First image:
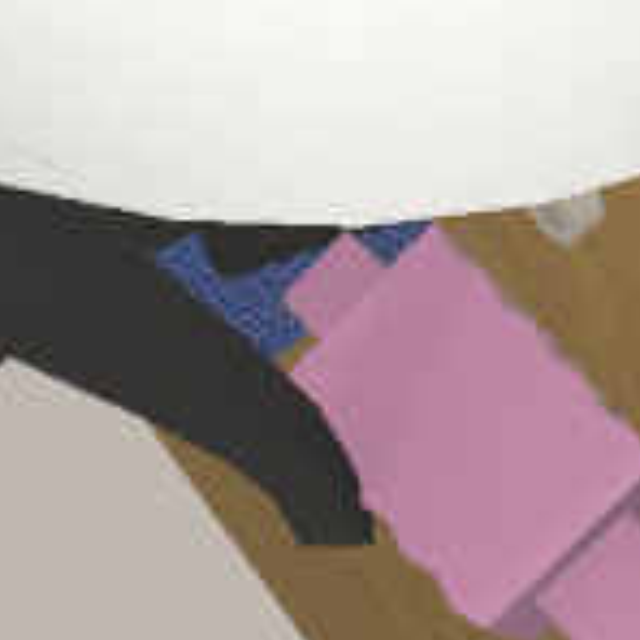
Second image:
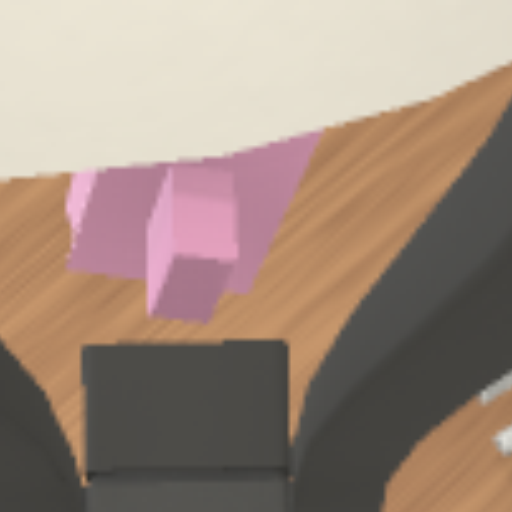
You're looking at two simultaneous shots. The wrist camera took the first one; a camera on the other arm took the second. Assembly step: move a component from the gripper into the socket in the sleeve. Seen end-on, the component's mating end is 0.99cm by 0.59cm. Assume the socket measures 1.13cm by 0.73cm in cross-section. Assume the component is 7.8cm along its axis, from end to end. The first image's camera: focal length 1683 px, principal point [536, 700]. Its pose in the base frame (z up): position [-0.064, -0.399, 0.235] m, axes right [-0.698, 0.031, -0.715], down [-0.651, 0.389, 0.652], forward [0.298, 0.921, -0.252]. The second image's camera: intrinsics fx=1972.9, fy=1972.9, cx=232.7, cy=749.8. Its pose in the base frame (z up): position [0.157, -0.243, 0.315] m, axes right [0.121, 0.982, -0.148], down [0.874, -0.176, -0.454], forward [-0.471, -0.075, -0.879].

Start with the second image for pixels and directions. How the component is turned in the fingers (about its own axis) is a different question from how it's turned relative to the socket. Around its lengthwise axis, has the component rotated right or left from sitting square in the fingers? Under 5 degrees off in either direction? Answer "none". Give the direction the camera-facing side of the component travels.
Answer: right

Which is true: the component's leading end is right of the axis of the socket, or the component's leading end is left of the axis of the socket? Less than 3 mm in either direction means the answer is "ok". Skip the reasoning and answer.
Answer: ok

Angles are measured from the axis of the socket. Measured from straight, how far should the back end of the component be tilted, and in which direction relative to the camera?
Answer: 21°, toward the camera

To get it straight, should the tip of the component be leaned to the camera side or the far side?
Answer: Lean it 21° to the far side.

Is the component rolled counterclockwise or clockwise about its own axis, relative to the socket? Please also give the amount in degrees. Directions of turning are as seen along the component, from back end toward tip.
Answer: counterclockwise, 17 degrees

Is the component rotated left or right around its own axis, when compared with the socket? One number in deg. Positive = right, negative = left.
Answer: 17

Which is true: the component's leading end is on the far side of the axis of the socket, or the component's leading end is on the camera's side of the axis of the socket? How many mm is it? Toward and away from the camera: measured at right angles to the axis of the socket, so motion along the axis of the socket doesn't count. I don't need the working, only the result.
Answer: far side, 0.4 mm

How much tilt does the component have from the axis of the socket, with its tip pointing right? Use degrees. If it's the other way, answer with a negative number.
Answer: 1
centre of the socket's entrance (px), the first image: [298, 210]
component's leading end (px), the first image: [324, 272]
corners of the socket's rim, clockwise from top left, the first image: [241, 210], [343, 175], [353, 210], [255, 244]
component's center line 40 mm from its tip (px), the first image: [568, 536]
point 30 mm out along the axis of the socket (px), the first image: [386, 456]
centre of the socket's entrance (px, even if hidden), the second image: [189, 372]
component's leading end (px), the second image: [192, 289]
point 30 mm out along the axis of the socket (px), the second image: [183, 48]
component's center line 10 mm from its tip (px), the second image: [188, 201]
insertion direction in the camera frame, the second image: [0.02, 1.00, -0.05]
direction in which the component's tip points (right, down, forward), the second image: [0.04, 0.92, -0.40]
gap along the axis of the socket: 7.7 mm
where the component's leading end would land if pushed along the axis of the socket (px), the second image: [193, 373]
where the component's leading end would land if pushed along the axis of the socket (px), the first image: [302, 211]

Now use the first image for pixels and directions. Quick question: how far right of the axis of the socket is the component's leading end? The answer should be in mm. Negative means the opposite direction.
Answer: 0.4
